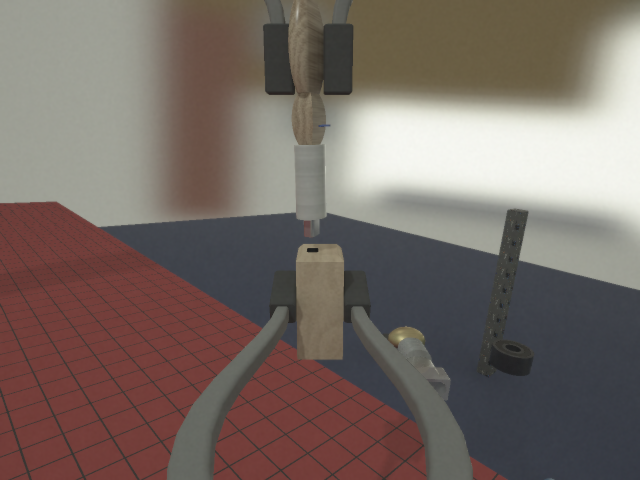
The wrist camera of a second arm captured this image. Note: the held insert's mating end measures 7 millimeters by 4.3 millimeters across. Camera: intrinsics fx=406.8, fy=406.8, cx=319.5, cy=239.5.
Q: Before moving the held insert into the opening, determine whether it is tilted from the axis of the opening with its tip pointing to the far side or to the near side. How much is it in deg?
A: far side, 1°

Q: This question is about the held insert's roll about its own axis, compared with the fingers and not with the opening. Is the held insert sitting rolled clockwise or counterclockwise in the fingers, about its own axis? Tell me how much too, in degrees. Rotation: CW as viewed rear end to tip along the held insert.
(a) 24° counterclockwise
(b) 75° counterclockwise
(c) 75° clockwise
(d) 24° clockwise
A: d

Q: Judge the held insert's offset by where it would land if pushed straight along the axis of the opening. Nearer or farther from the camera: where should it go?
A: farther

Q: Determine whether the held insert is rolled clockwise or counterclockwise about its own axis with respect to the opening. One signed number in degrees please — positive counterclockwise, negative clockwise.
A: -24

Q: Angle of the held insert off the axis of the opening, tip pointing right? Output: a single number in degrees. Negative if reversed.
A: 1

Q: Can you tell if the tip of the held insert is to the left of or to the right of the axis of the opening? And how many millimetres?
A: left, 0.3 mm

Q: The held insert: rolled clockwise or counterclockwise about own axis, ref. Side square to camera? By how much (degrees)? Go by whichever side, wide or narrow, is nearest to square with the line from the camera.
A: clockwise, 25°

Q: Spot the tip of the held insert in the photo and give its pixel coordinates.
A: (311, 235)

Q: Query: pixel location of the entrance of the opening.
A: (312, 250)

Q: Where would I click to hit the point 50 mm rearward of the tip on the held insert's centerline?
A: (308, 96)

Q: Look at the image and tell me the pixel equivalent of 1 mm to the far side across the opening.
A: 0.7

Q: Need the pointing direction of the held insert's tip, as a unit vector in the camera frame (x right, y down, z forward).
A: [0.02, 0.97, 0.25]

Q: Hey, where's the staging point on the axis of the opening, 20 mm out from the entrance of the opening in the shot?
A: (312, 199)

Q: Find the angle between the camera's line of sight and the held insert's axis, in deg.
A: 76°

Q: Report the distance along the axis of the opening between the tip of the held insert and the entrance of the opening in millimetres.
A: 6.6 mm

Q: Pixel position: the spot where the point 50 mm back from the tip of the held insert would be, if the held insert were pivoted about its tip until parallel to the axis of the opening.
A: (311, 96)

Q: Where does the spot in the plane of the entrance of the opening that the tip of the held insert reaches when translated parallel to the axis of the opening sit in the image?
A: (311, 251)
